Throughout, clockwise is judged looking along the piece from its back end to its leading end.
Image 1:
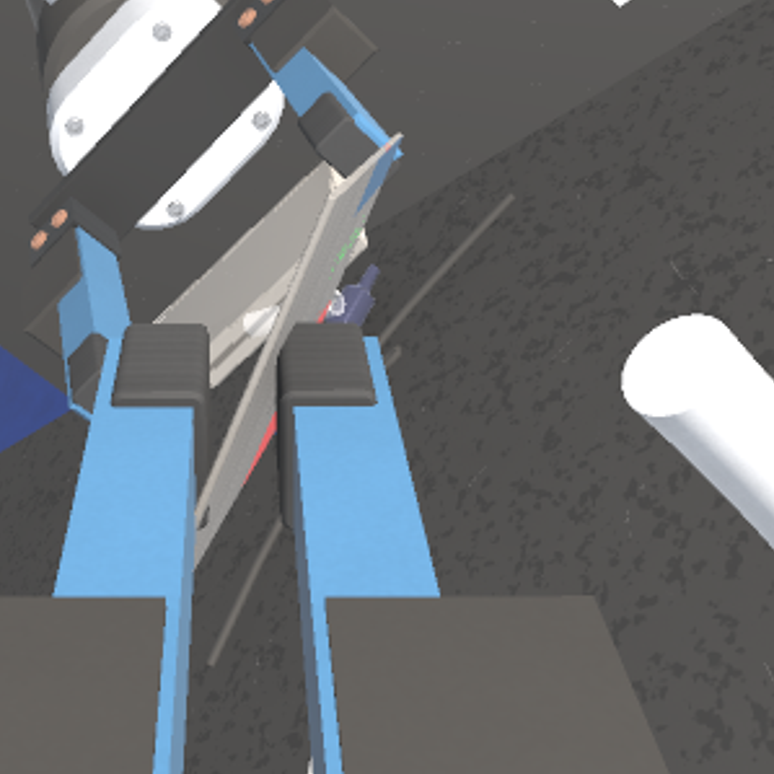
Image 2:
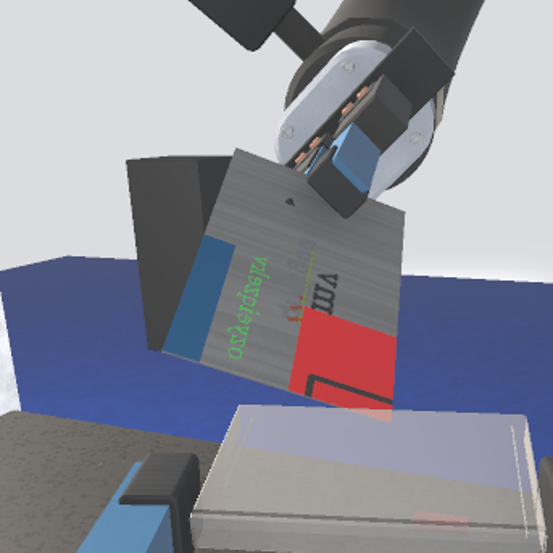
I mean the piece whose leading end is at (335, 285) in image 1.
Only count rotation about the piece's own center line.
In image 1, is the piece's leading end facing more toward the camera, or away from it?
away
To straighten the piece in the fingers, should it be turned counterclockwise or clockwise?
counterclockwise
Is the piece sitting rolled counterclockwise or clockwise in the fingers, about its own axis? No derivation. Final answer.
clockwise
